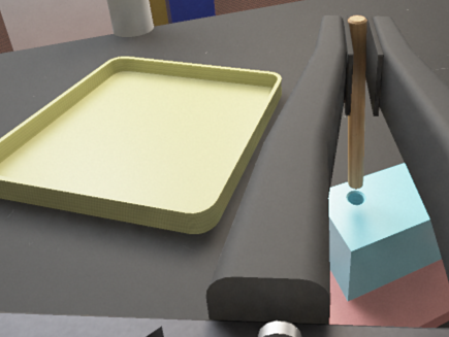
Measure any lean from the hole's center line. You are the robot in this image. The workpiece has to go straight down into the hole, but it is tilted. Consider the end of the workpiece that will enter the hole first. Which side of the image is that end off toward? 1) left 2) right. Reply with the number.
2
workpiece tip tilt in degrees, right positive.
3
